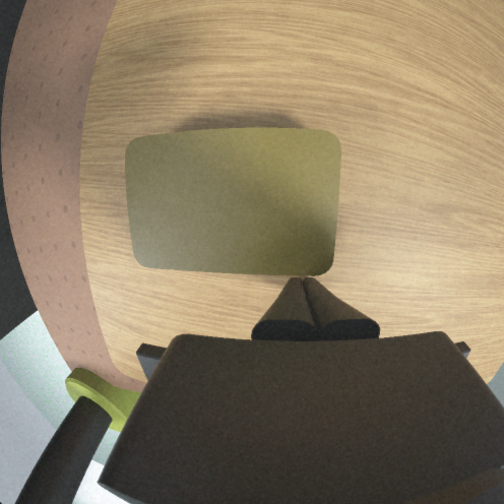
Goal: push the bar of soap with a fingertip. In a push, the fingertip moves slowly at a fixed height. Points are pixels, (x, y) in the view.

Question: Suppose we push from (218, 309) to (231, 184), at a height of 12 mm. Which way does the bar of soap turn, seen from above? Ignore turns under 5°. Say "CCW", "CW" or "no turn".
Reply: no turn
